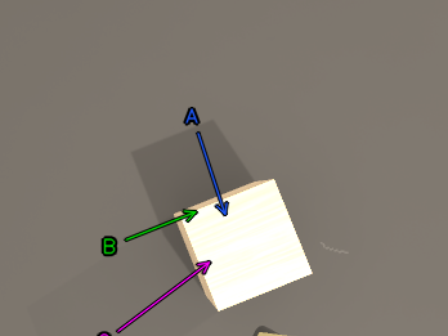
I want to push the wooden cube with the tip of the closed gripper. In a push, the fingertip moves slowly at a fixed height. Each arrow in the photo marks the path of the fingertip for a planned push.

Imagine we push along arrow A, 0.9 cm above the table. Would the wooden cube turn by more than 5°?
No.

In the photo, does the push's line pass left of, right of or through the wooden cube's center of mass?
Through it

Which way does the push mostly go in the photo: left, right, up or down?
down

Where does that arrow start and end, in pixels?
From (198, 133) to (225, 214)
